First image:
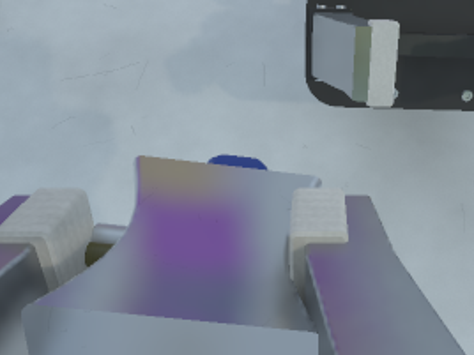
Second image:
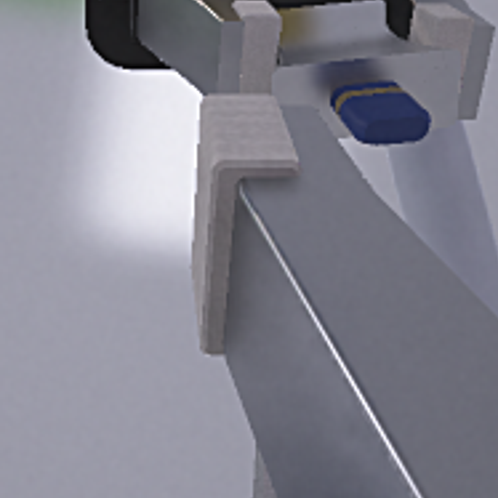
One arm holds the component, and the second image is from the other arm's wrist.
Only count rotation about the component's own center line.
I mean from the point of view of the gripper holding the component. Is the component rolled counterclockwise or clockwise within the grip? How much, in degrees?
clockwise, 7°
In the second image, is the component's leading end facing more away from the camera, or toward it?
toward
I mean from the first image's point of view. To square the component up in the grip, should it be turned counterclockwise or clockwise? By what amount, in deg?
counterclockwise, 7°
